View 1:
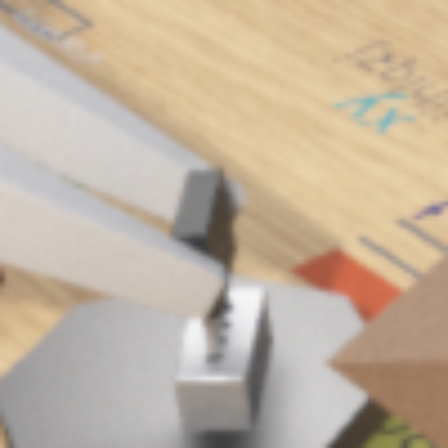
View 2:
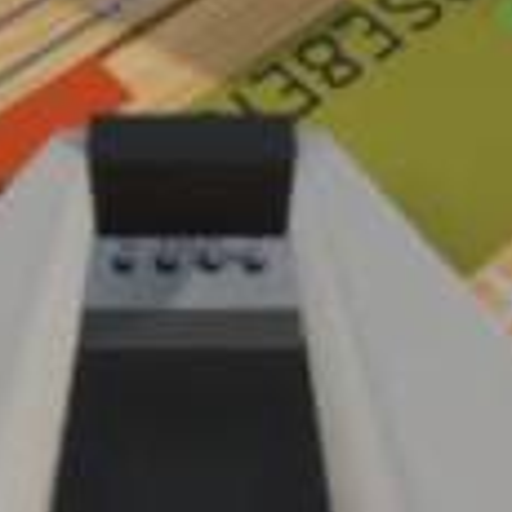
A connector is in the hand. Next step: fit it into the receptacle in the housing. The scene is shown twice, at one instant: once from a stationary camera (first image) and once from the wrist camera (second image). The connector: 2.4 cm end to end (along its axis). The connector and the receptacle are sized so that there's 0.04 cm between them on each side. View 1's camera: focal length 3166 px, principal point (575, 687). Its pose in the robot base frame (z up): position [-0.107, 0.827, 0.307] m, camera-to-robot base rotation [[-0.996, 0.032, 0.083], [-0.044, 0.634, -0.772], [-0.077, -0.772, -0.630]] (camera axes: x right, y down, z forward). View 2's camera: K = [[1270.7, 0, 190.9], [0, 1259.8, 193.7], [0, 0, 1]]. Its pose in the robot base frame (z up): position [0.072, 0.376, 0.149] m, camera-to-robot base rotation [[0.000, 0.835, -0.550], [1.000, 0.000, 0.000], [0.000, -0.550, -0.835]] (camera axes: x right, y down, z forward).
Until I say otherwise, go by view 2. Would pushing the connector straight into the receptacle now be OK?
Yes. It's lined up and straight, so guide it straight in.
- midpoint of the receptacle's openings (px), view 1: (219, 332)
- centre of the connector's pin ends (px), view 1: (218, 326)
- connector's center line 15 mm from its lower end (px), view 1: (205, 250)
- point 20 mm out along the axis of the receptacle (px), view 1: (201, 231)
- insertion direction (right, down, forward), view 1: [0.08, 0.77, 0.63]
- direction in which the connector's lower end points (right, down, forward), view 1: [0.08, 0.77, 0.63]
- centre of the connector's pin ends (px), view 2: (191, 255)
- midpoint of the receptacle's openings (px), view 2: (188, 262)
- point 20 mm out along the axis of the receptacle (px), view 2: (188, 167)
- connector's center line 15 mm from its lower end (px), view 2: (191, 185)
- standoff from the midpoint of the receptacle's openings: 1.5 mm
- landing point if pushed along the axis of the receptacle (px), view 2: (191, 261)
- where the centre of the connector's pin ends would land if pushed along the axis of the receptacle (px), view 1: (220, 333)
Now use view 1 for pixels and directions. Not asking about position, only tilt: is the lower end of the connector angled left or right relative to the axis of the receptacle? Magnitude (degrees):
0 degrees
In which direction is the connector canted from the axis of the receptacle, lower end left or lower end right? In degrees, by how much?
0 degrees
